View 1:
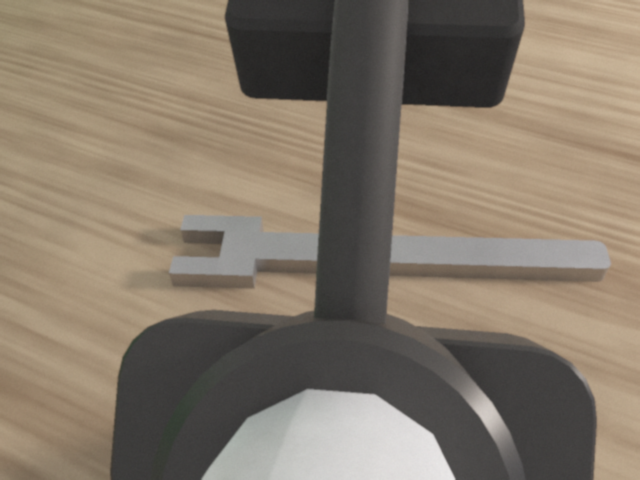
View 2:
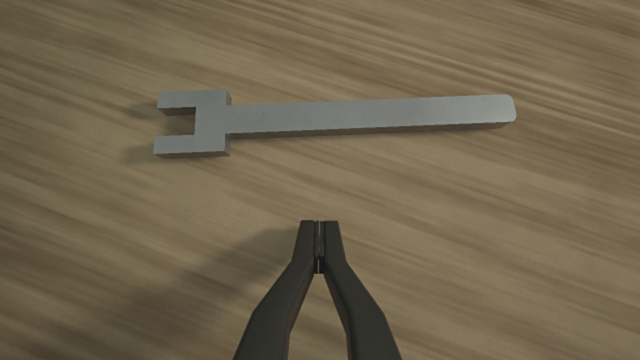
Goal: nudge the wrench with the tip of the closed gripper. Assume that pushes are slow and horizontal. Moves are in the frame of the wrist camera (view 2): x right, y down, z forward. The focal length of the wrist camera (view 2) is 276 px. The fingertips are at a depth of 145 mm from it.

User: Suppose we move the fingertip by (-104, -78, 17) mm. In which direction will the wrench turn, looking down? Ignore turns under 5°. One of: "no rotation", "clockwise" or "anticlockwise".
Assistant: clockwise
